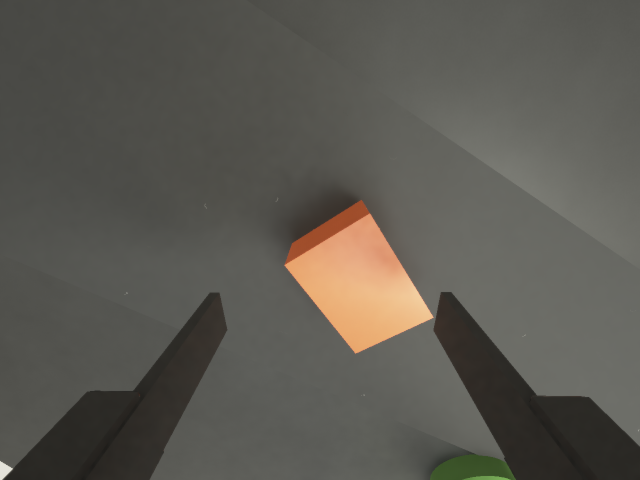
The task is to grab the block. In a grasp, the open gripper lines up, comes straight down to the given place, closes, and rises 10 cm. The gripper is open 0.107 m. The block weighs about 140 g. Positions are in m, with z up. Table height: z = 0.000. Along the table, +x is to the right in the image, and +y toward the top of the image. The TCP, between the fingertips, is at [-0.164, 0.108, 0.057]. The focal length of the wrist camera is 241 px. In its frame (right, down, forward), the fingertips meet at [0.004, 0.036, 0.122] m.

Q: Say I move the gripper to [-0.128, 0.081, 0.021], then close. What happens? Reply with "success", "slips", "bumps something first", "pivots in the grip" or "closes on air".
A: success

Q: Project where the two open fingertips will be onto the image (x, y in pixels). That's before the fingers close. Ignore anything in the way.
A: [302, 308] and [459, 308]
